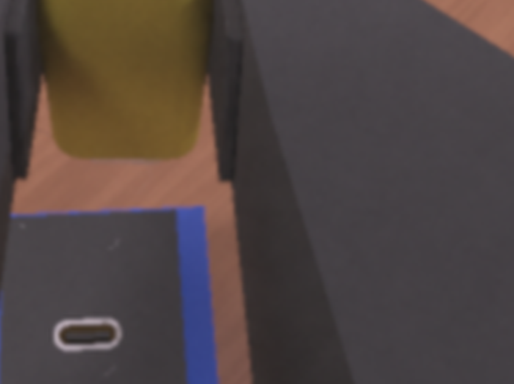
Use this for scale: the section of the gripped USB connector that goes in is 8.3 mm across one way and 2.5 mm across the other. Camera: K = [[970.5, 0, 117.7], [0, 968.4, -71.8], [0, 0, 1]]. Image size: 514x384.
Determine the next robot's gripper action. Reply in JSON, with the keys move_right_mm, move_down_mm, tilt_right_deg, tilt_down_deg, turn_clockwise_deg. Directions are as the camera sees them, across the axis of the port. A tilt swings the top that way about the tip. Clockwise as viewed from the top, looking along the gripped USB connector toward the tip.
{"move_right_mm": -7.7, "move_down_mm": 7.6, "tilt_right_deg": -2, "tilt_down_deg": 3, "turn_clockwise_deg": -3}
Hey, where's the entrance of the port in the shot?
(87, 334)
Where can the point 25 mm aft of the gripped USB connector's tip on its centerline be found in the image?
(125, 33)
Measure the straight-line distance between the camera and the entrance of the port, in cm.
15.5 cm
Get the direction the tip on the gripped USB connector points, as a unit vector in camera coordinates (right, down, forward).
[0.01, 0.61, 0.79]
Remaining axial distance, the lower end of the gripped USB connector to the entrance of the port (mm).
Can't tell exactly when looking along the axis: roughly 50 to 66 mm. A look from the side would settle it.
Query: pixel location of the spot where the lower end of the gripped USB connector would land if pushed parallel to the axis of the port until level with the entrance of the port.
(138, 281)
